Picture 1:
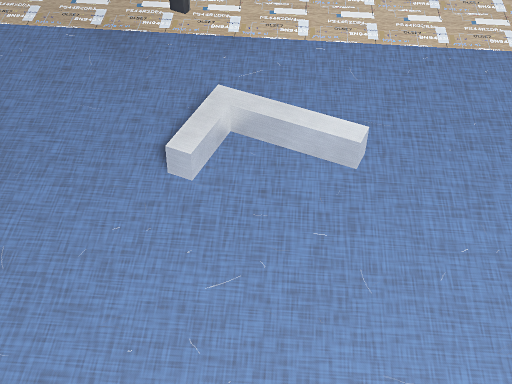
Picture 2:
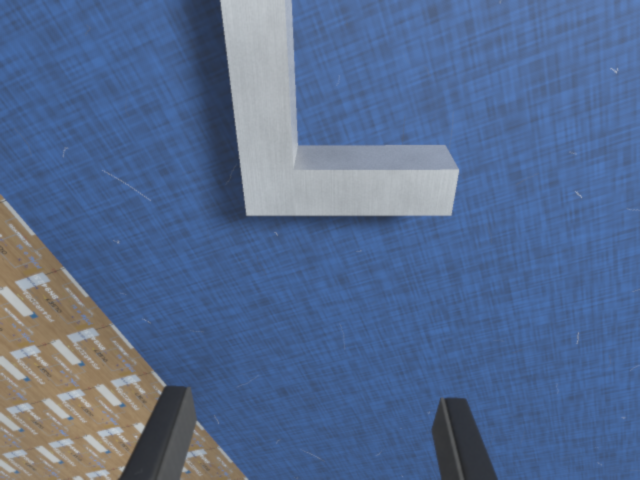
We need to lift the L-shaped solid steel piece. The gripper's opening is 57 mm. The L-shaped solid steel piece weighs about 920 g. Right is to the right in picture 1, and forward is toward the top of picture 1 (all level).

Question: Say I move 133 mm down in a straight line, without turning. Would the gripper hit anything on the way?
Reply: Yes
